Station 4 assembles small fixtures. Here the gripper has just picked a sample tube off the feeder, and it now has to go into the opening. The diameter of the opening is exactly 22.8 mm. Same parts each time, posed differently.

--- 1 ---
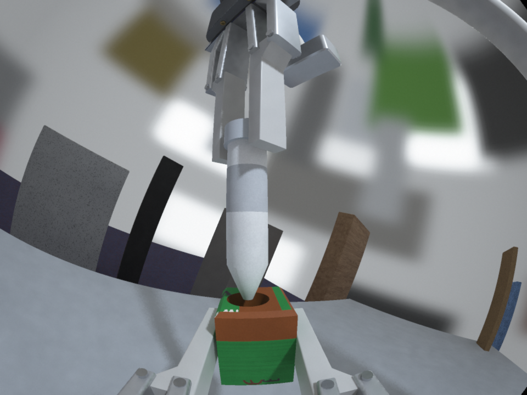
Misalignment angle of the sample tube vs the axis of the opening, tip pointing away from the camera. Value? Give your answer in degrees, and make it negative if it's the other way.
0
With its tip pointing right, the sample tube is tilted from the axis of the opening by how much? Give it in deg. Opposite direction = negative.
0
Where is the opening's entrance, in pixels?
[248, 298]
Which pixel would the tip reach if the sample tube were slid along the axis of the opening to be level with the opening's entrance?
[248, 298]

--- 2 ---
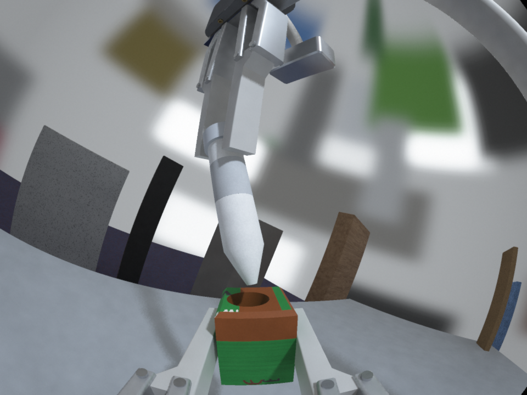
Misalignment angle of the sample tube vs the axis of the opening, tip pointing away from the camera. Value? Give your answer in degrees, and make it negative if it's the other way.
-13
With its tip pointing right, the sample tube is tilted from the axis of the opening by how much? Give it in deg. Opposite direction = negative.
12
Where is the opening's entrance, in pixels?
[248, 298]
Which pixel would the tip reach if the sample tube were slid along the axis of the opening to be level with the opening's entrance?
[252, 300]

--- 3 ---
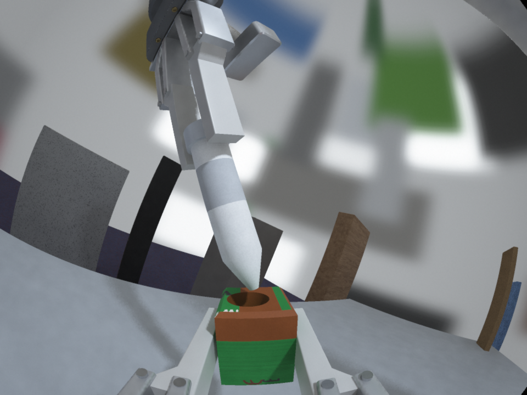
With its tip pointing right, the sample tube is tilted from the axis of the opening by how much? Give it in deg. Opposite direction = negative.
18
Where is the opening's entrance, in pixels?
[248, 298]
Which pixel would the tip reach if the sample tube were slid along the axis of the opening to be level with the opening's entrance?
[254, 297]

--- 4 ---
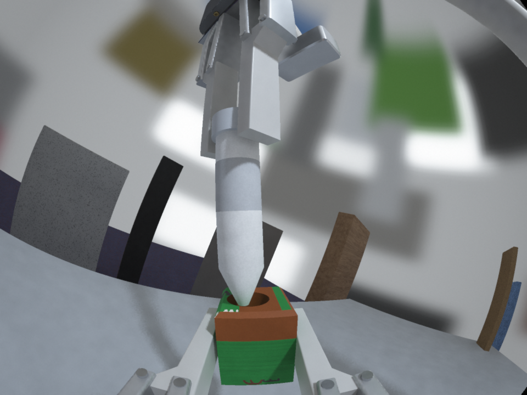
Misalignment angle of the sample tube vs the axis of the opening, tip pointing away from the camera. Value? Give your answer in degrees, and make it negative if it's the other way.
2
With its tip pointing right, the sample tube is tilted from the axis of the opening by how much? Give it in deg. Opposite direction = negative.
2
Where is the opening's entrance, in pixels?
[248, 298]
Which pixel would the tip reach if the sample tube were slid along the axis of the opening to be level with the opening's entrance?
[243, 304]

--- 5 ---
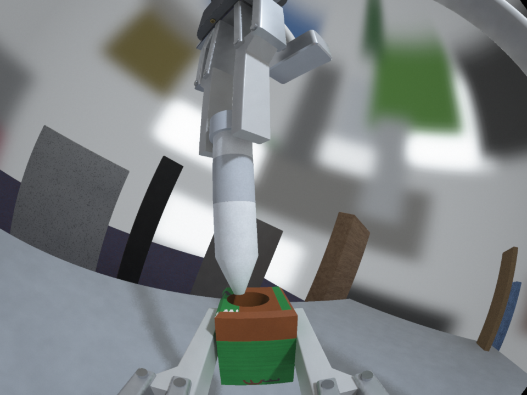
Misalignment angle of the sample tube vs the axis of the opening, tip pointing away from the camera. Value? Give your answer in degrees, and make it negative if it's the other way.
-2
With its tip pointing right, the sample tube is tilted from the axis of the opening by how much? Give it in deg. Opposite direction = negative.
3
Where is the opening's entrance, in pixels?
[248, 298]
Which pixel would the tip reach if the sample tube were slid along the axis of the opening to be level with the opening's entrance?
[239, 301]

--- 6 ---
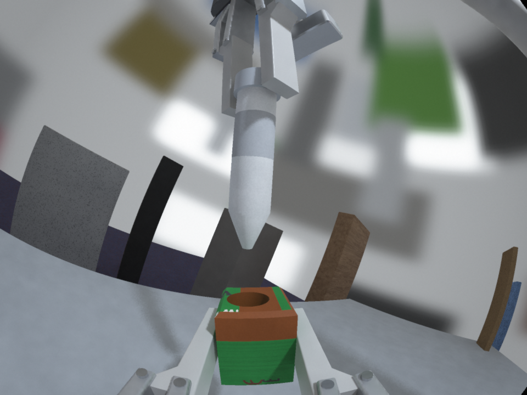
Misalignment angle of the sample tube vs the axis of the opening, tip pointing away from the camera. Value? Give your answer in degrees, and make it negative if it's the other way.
10
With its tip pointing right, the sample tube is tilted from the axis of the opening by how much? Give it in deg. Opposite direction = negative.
-3
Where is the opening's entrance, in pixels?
[248, 298]
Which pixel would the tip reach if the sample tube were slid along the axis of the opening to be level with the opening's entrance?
[248, 297]

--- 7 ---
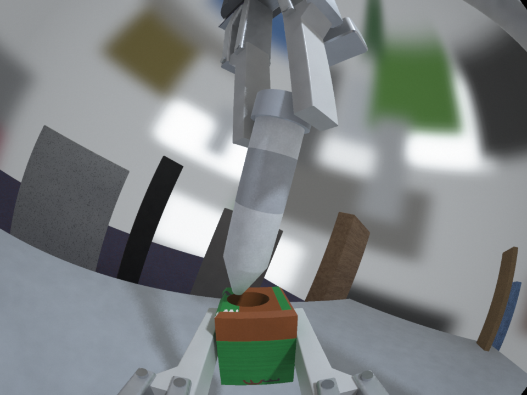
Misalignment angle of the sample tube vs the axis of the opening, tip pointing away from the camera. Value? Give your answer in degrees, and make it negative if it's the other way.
18
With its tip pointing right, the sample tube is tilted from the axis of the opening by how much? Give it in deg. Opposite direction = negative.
-13
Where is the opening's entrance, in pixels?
[248, 298]
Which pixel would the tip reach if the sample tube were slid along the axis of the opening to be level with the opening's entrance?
[237, 301]

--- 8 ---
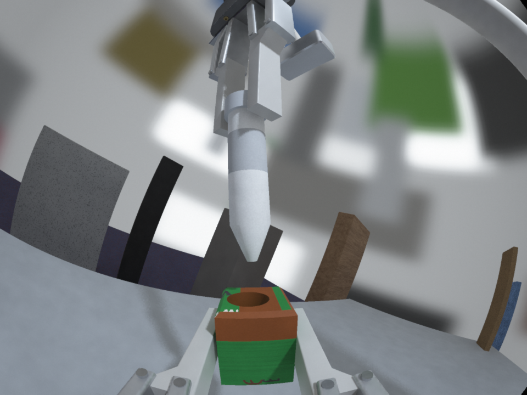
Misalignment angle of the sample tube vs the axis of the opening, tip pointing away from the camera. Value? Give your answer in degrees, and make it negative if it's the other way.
-1
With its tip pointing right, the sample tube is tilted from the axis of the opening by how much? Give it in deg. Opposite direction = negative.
2
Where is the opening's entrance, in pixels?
[248, 298]
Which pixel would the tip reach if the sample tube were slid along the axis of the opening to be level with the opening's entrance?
[252, 297]
